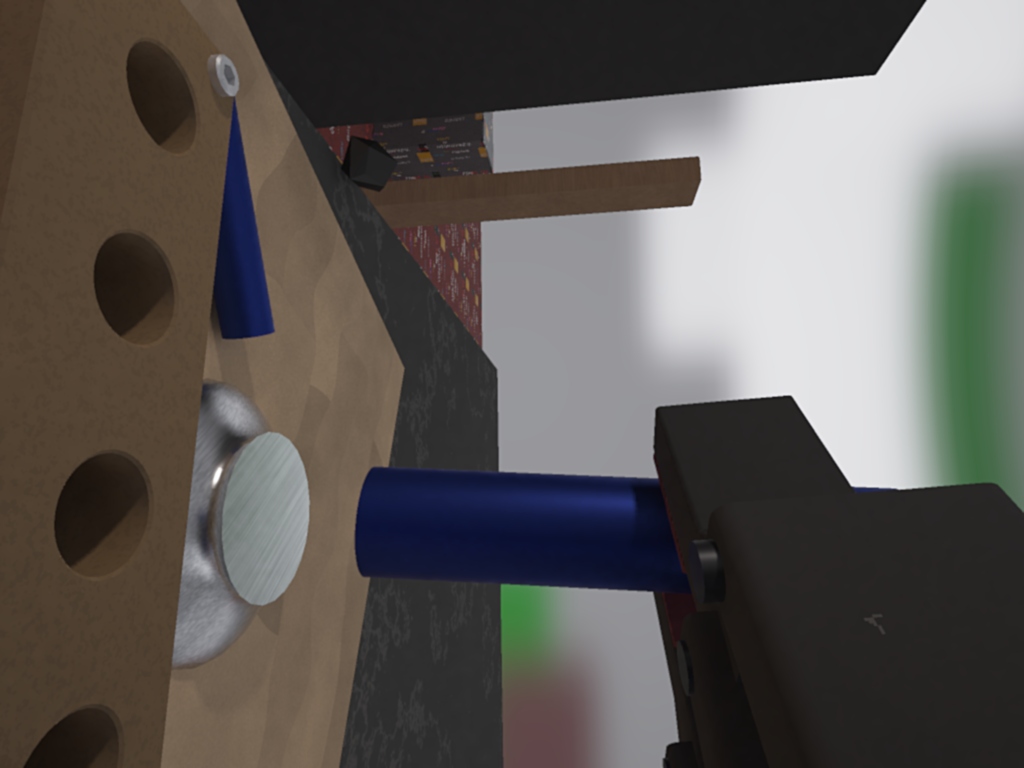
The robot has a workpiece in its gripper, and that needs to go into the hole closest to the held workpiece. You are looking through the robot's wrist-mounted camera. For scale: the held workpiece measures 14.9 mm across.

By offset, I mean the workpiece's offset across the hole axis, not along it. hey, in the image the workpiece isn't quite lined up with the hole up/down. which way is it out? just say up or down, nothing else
down
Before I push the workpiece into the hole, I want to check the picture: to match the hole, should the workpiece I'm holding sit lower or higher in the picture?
higher
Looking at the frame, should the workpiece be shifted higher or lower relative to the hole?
Higher
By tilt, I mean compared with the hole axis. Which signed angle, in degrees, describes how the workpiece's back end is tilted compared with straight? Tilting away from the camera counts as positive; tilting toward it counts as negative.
+5°
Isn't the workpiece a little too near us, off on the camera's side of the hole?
No
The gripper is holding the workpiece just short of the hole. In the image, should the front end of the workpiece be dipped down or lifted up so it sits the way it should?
down
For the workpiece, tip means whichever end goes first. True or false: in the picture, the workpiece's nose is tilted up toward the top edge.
True
